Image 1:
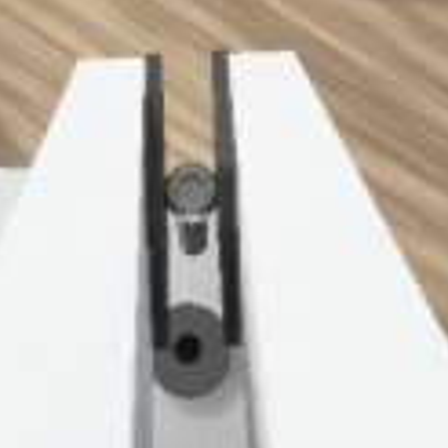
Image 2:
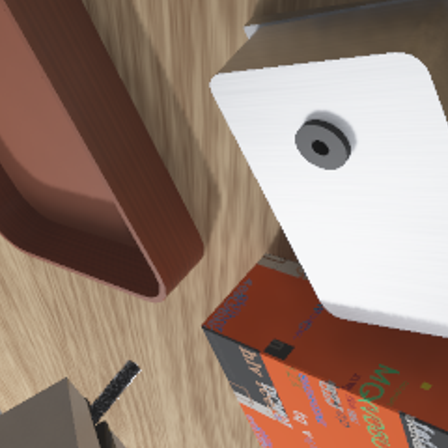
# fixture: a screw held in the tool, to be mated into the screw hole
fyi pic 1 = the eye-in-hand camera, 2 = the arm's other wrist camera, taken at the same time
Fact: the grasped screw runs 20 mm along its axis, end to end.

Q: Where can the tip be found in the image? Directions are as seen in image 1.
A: (193, 241)
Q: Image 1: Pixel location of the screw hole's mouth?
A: (188, 348)
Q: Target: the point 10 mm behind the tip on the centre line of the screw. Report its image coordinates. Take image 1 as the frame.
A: (192, 216)
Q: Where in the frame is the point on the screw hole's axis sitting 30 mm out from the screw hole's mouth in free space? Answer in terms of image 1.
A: (185, 304)
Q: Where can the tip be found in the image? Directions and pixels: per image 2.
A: (134, 365)
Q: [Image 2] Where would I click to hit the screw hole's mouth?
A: (320, 147)
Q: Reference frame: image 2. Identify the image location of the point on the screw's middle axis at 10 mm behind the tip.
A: (99, 407)
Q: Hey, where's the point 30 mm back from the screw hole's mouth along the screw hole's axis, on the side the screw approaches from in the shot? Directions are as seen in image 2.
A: (236, 249)
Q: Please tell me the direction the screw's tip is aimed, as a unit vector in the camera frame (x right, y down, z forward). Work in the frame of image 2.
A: [0.63, -0.70, 0.34]
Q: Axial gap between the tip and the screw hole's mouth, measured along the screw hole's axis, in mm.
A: 61.2 mm
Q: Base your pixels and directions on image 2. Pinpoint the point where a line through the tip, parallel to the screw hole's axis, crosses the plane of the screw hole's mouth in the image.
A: (317, 143)
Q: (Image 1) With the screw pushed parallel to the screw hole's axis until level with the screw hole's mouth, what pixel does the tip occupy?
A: (197, 348)
